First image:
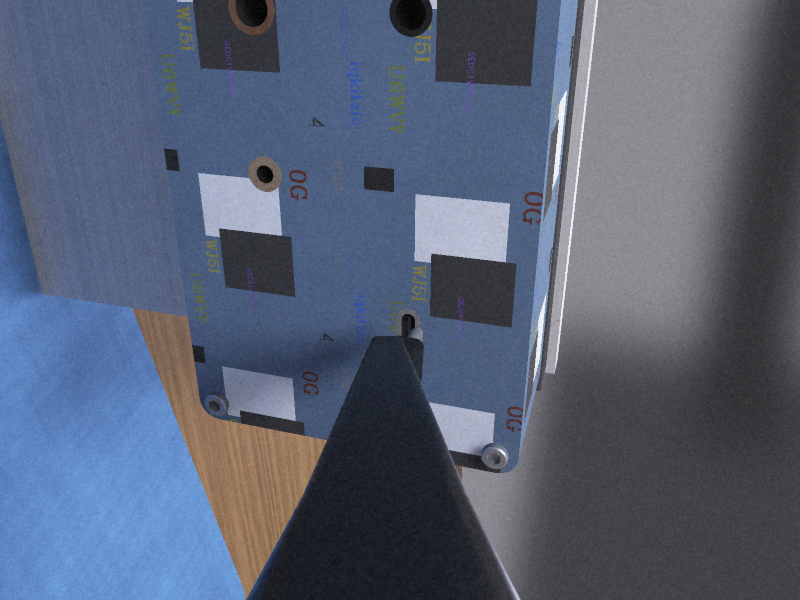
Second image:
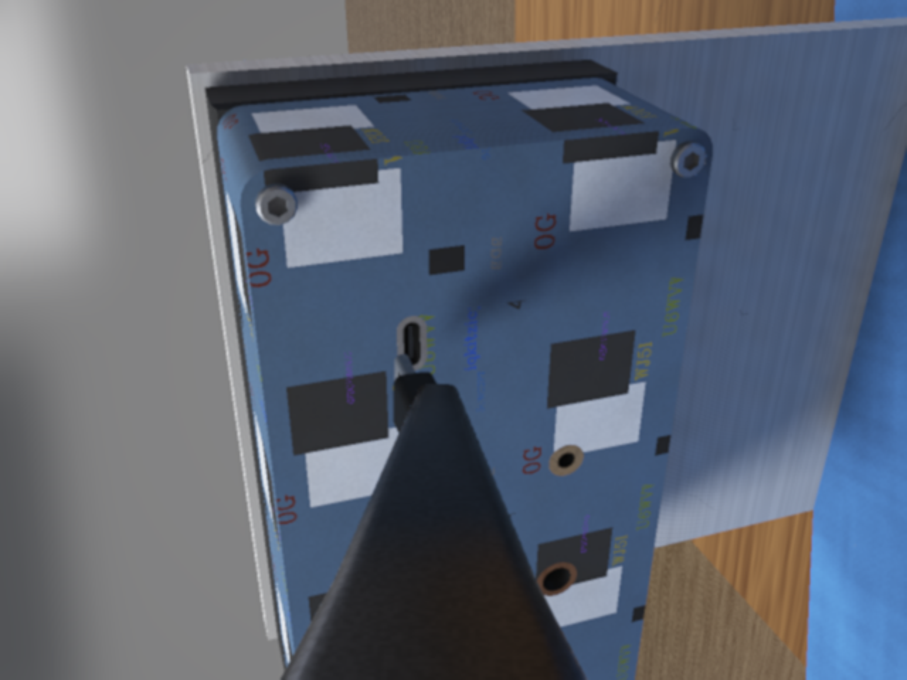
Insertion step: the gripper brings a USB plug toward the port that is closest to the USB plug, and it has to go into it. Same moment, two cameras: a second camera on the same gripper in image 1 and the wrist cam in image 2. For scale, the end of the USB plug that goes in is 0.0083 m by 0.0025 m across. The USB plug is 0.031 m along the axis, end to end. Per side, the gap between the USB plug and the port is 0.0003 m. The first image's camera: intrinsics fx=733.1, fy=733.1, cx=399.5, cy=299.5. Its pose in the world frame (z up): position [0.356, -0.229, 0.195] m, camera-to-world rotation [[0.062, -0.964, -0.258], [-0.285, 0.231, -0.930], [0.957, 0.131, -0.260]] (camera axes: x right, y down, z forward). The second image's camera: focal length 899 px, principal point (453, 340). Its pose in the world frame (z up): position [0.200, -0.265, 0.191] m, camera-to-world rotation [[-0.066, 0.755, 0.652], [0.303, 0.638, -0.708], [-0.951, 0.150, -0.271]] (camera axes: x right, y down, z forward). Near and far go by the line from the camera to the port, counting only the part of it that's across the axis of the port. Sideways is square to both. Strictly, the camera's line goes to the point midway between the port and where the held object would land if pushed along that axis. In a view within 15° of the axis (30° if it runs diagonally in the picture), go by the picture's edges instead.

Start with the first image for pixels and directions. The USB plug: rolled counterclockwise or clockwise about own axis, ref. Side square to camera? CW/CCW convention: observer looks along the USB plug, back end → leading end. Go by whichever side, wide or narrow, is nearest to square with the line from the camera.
Counterclockwise
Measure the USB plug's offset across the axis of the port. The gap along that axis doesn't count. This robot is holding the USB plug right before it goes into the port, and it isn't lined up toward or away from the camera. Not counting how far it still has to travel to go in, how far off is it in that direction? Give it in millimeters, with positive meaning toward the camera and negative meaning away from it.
+2.9 mm
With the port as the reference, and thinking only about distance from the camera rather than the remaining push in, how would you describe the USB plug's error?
Closer to the camera than the target
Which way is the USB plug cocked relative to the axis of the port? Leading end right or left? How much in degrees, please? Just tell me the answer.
Right, 2 degrees
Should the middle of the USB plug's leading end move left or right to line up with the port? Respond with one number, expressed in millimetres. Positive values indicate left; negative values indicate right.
3.0
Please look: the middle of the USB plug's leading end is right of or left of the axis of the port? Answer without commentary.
Right
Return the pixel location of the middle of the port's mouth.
(408, 331)
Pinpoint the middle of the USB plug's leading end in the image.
(416, 344)
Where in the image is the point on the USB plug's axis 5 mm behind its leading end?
(410, 354)
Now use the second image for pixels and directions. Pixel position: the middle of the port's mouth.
(412, 344)
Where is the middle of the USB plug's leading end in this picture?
(401, 373)
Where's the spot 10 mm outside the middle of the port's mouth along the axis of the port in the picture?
(428, 371)
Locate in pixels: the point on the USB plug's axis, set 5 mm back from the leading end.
(408, 390)
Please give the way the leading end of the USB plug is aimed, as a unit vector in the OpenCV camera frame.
[-0.31, -0.53, 0.79]
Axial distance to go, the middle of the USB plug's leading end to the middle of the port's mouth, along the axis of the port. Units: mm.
7.1 mm
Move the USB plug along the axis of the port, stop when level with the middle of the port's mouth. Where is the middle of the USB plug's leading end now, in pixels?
(390, 353)
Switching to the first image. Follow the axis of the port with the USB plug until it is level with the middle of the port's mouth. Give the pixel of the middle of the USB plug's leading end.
(425, 329)
